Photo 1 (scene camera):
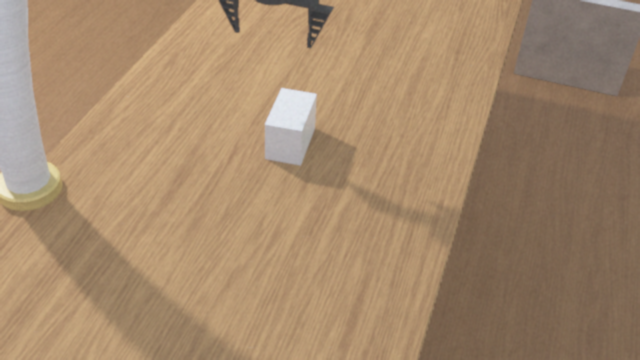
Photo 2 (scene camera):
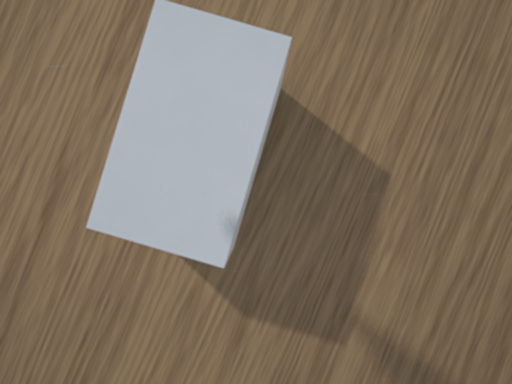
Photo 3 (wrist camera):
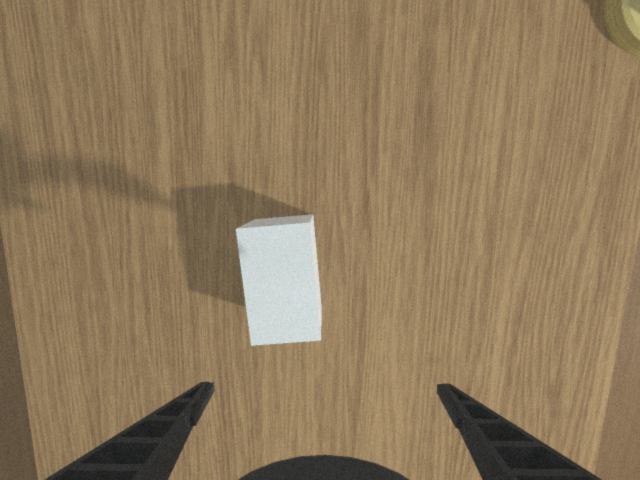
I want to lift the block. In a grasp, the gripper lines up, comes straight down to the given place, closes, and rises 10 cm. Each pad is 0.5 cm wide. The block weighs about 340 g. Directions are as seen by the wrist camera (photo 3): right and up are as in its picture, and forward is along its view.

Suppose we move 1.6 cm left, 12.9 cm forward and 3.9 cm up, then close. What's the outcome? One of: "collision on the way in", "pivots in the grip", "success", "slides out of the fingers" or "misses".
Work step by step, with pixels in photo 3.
Open fingertips: (243, 275) and (364, 276)
Their height above the table: 4.0 cm
Way in: clear.
The fingers overlap it by 2.8 cm from their tips.
Width at the pads: 5.6 cm
Once gripped, the pads press on it head-on.
Weight: about 340 g
Center of mass: (284, 274), 0.4 cm horizontally from the middle of where it's gripped
The pads can hold that.
Answer: success
